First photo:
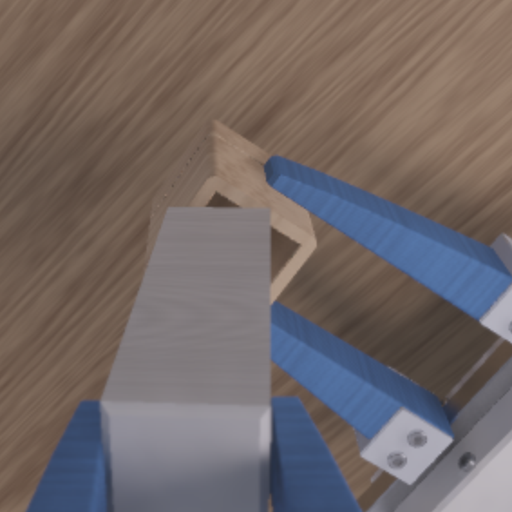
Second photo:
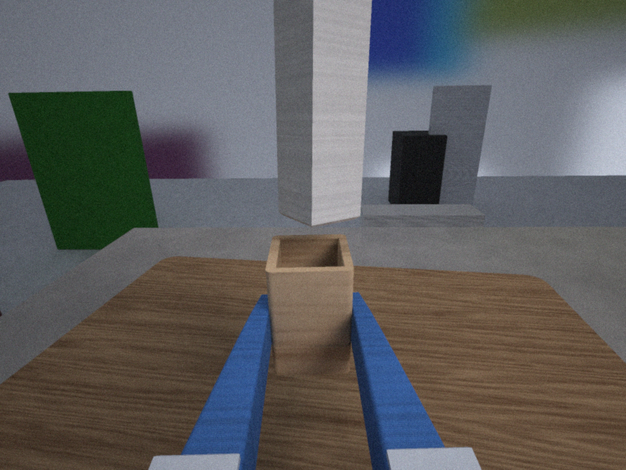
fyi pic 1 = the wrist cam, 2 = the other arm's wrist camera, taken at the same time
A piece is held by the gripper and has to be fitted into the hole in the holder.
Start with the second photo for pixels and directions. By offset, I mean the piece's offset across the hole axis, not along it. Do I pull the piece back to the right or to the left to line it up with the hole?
left
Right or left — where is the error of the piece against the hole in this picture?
Right
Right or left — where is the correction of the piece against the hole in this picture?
Left
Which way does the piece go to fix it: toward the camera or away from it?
Toward the camera, 5 mm.
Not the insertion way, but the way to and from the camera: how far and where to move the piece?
5 mm closer to the camera
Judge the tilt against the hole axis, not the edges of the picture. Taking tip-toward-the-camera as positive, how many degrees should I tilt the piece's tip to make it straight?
-6 degrees
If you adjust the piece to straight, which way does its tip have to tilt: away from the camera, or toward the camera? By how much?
Away from the camera, 6 degrees
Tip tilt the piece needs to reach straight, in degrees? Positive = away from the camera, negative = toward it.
+6°
